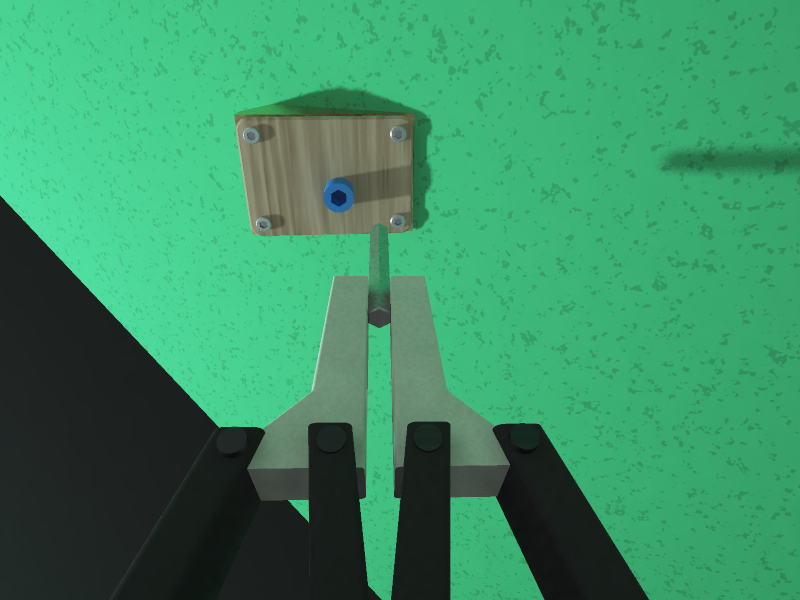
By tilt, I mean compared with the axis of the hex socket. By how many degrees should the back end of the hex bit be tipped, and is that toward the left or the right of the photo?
2°, toward the right.
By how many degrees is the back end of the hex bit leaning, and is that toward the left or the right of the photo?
2°, toward the left.
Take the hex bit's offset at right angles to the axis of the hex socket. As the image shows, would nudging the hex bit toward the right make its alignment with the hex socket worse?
Yes
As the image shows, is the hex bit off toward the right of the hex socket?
Yes
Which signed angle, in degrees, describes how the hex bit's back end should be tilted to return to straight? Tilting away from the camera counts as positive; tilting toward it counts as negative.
-4°
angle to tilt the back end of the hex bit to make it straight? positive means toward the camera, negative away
+4°
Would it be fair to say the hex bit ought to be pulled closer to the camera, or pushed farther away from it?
pushed
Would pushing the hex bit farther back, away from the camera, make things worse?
No
